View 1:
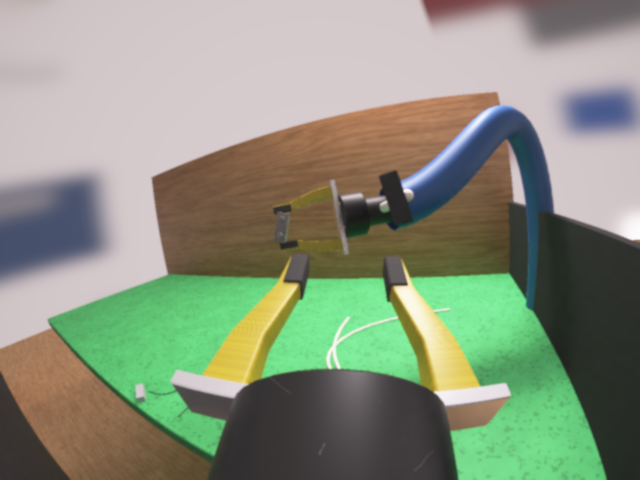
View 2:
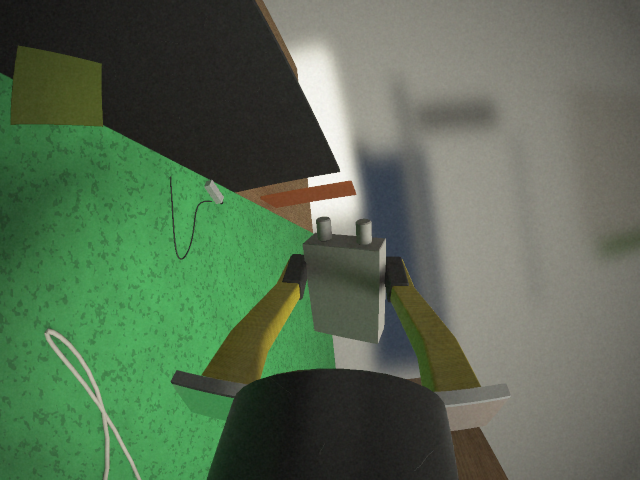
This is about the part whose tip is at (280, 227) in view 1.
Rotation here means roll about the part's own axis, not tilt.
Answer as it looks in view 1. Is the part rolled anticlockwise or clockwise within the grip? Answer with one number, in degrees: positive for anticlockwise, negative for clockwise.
-19

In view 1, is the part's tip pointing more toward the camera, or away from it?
Toward

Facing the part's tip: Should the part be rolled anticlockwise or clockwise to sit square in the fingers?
Anticlockwise

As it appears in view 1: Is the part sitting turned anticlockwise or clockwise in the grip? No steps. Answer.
Clockwise
